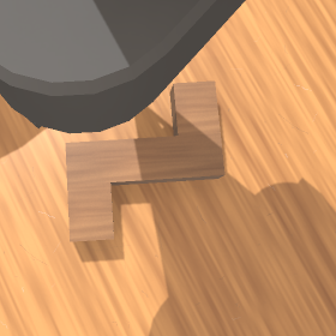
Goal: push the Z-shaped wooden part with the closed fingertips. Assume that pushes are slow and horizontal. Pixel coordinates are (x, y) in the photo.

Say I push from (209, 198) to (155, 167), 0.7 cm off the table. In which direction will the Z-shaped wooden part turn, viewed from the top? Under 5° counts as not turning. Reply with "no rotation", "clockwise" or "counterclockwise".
counterclockwise
